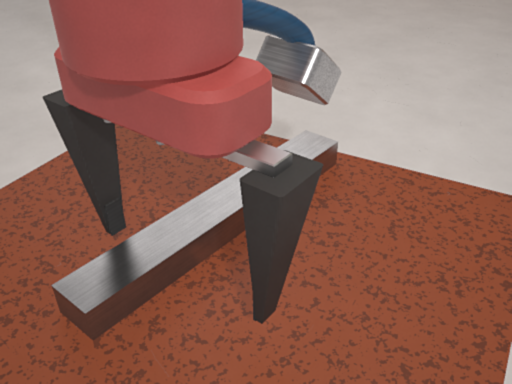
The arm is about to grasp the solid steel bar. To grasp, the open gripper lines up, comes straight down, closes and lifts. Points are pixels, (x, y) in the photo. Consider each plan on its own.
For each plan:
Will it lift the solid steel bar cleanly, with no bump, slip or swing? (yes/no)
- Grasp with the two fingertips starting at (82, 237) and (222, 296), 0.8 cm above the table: no
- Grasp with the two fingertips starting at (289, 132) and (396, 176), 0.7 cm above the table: no
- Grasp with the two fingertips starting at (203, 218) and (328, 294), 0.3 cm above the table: no
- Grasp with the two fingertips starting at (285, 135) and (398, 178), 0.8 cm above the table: no
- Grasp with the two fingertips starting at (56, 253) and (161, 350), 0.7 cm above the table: no
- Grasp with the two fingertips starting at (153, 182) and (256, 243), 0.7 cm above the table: yes
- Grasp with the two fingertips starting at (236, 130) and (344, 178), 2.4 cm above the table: no
